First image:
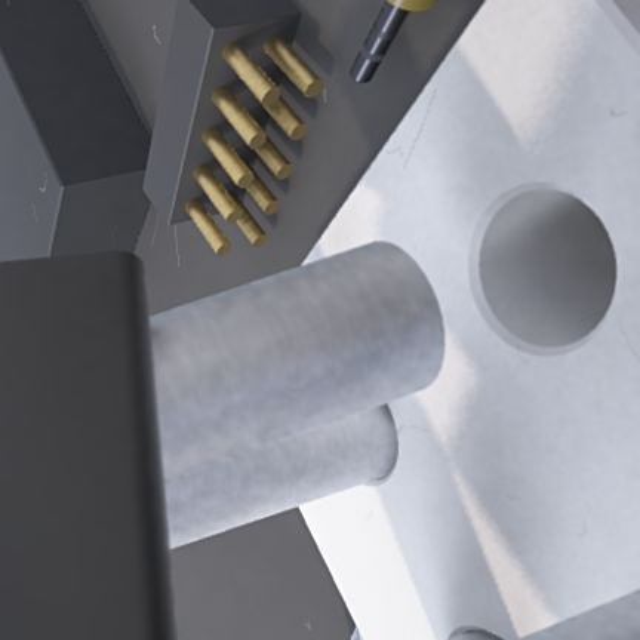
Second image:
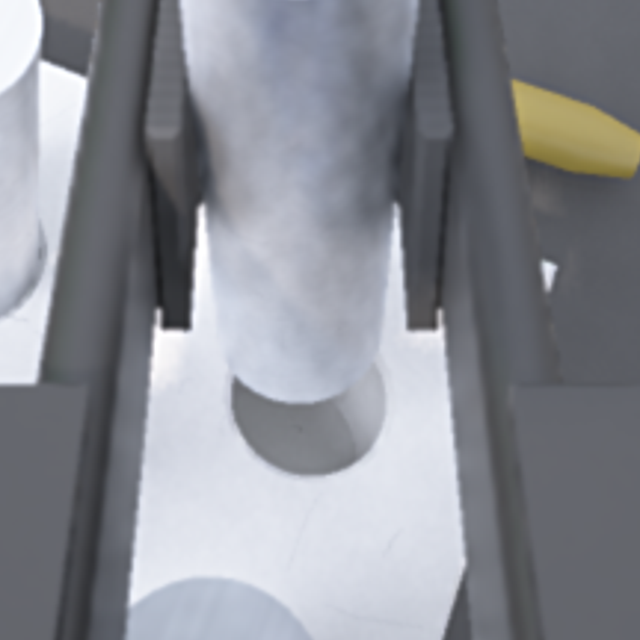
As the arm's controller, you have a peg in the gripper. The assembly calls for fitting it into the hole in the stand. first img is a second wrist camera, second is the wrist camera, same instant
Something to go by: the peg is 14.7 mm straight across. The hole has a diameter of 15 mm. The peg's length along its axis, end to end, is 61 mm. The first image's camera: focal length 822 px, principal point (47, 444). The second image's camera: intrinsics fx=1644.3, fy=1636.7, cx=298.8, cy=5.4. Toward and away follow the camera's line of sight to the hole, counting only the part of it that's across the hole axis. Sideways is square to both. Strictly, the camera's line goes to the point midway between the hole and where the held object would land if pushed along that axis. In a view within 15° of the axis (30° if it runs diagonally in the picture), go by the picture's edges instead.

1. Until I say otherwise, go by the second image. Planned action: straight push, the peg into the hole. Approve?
No. Tilt the peg's rear end 8° right, pivoting on its tip. Shift the peg 3 mm right and 1 mm toward the camera. Then push it straight in.
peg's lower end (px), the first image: (392, 317)
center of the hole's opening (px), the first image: (535, 271)
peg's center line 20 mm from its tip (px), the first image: (197, 385)
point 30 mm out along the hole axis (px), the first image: (258, 348)
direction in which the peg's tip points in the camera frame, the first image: [0.94, -0.33, 0.11]
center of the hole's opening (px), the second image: (310, 395)
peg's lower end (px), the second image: (299, 322)
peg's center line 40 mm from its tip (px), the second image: (299, 85)
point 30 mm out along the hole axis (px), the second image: (364, 274)
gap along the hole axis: 14 mm
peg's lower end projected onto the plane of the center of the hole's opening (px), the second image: (279, 374)
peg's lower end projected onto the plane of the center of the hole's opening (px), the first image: (507, 285)
